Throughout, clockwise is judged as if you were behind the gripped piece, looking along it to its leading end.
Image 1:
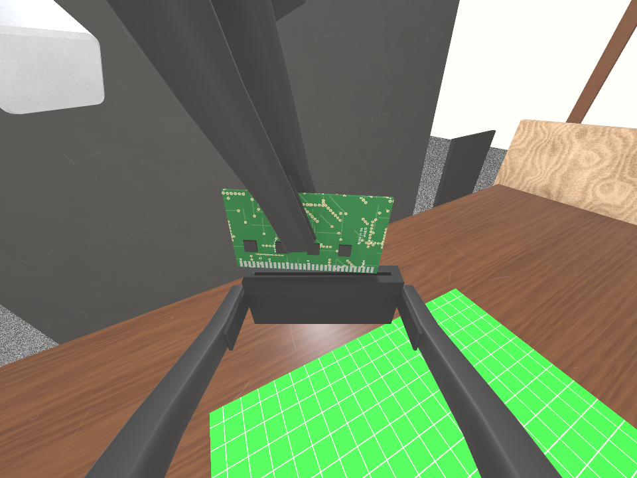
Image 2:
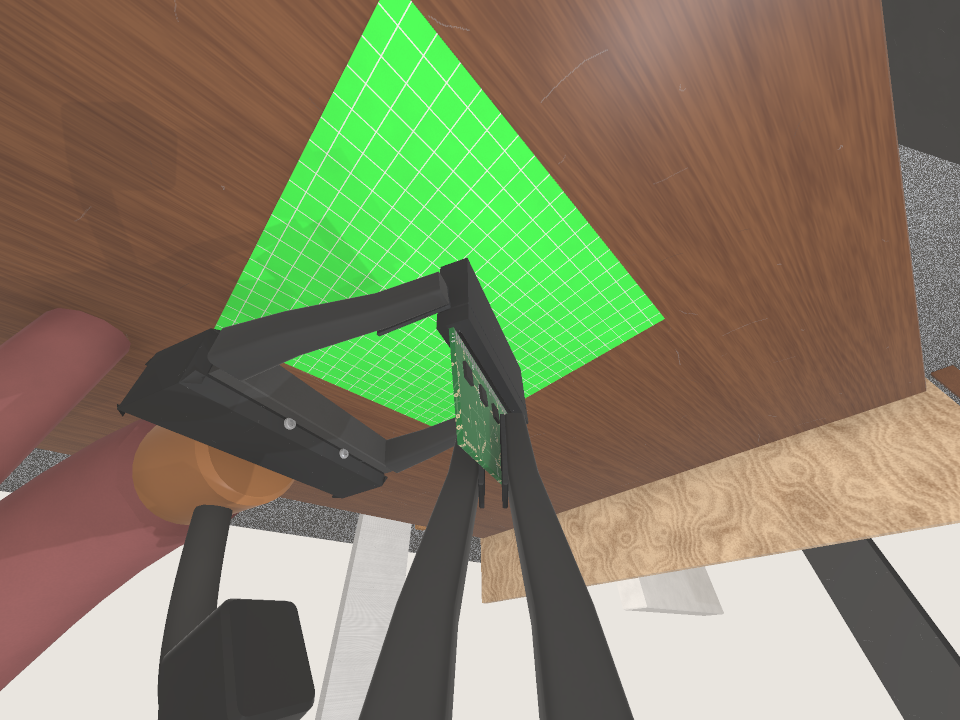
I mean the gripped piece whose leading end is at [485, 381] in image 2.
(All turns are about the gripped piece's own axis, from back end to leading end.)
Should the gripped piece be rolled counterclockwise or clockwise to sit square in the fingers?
Clockwise

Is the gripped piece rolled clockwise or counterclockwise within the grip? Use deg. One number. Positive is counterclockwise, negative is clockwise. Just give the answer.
18
